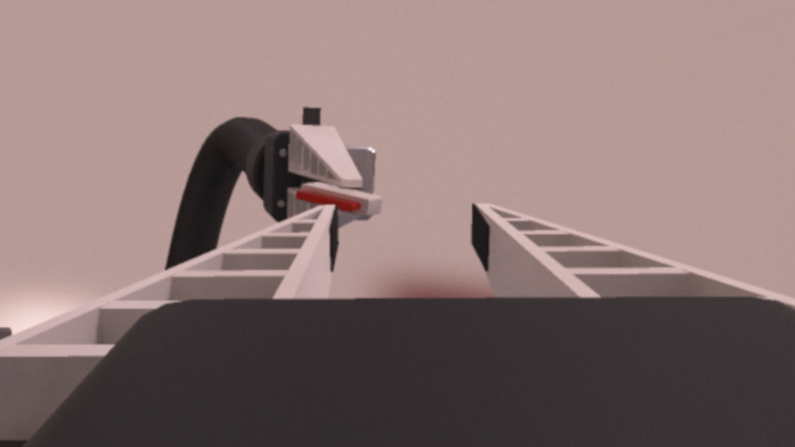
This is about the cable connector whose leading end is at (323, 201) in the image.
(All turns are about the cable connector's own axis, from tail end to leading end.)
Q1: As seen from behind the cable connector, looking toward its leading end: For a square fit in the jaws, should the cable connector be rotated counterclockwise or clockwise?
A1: clockwise
